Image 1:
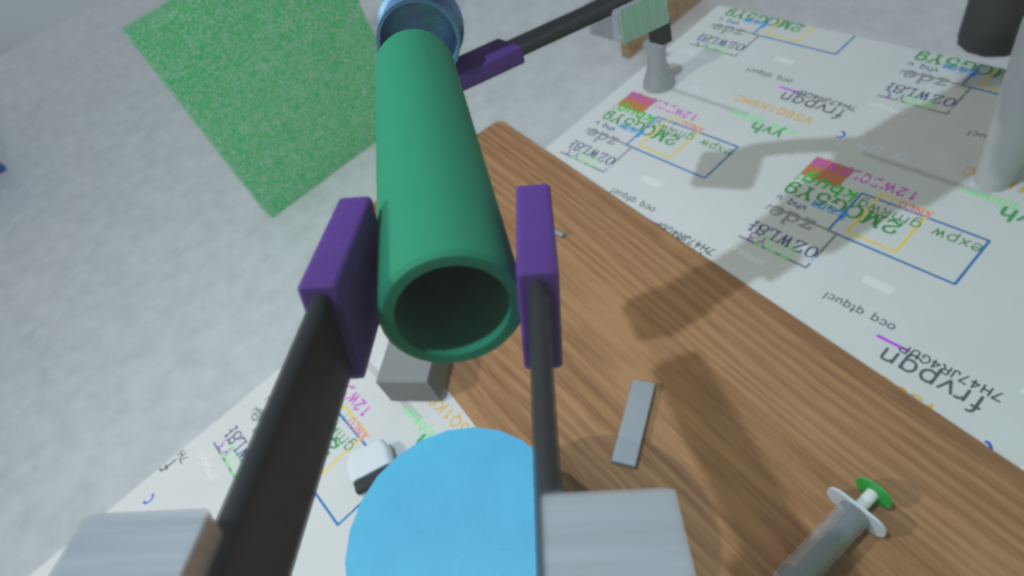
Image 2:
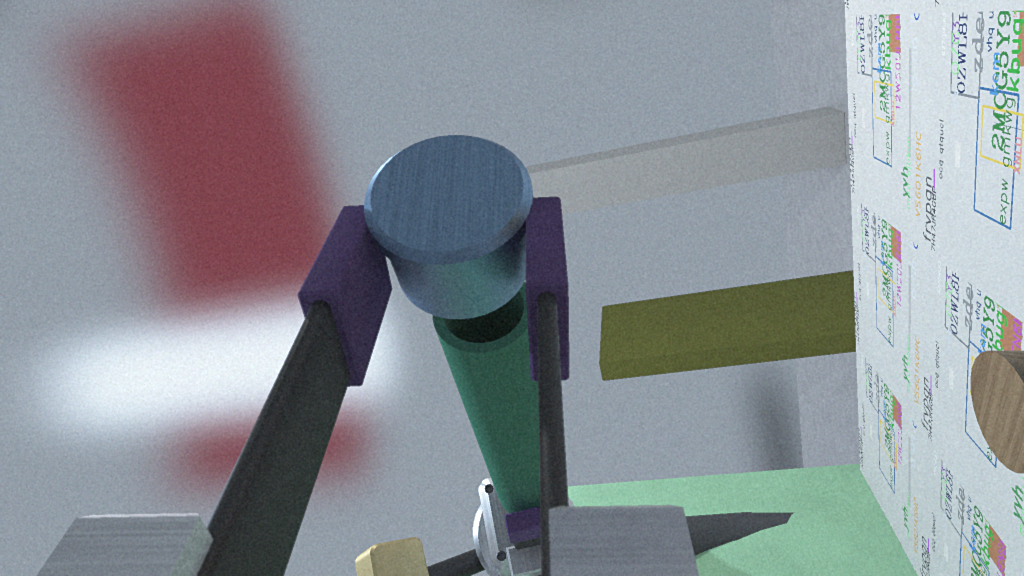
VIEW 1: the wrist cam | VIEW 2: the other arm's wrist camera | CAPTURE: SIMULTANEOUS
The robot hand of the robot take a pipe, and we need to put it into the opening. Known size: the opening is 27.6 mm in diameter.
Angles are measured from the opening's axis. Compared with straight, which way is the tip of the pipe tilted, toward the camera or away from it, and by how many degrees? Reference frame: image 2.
Away from the camera, 6°
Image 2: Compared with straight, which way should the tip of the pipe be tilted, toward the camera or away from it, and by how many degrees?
Toward the camera, 6°
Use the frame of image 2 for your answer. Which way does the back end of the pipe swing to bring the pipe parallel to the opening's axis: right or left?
left
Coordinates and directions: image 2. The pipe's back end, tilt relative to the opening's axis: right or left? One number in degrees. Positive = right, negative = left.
+2
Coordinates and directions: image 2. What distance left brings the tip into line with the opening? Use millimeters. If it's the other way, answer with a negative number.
+2
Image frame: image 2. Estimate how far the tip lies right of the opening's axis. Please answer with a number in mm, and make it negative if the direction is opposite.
+2
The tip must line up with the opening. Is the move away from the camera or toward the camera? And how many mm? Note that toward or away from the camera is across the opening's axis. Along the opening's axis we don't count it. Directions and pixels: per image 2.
0 mm
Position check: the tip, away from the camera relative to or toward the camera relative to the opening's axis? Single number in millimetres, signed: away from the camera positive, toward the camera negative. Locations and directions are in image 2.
0
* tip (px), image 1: (415, 70)
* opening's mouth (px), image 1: (418, 43)
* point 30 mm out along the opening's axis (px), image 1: (414, 70)
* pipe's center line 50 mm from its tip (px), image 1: (425, 133)
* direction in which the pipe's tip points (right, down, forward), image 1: [-0.17, -0.61, 0.77]
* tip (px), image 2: (483, 308)
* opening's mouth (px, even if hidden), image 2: (463, 261)
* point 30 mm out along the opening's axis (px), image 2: (477, 326)
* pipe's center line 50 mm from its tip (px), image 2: (507, 401)
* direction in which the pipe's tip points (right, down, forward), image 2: [-0.11, -0.61, -0.78]
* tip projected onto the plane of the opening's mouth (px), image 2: (473, 258)
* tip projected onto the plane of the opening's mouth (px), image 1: (418, 50)
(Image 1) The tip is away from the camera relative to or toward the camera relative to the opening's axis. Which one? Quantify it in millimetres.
away, 2 mm
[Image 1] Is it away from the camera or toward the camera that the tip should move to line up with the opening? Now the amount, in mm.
toward, 2 mm
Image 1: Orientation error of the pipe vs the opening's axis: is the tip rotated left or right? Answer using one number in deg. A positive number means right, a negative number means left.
-6
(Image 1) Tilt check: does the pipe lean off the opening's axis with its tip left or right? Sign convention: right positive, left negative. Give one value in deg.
-6
